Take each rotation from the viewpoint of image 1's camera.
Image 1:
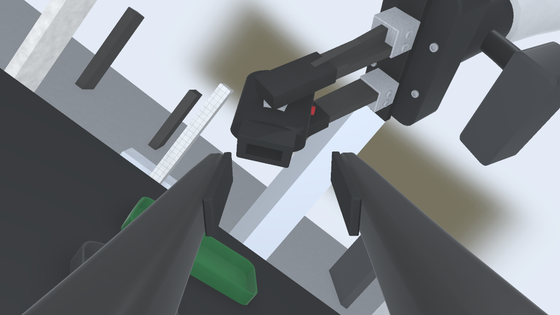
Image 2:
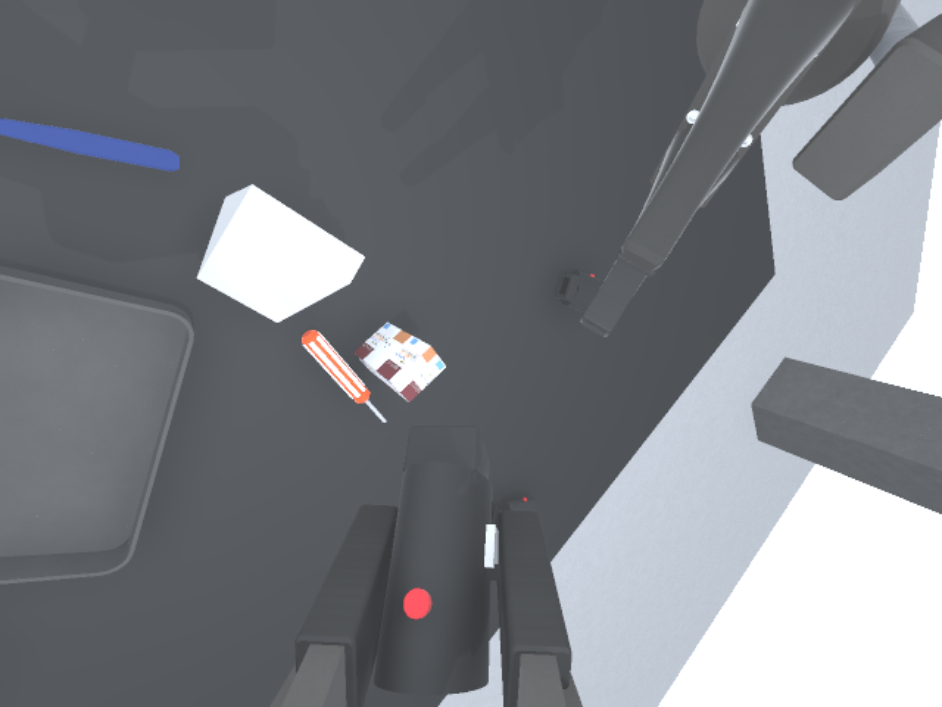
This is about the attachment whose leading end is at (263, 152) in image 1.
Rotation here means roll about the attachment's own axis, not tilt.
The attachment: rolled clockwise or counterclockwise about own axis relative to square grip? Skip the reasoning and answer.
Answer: clockwise
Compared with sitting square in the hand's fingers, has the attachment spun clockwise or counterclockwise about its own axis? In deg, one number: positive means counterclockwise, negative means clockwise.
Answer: -8
